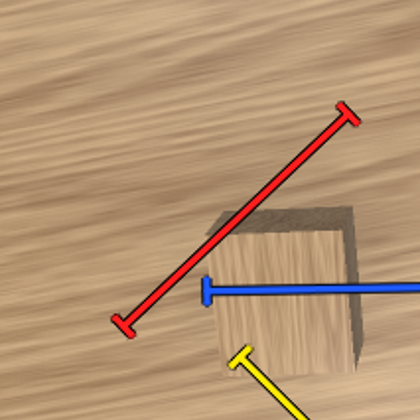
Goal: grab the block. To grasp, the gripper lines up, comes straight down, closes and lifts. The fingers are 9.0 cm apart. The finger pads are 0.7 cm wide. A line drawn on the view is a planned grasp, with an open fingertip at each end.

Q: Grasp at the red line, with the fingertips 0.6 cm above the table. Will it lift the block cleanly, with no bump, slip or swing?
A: No
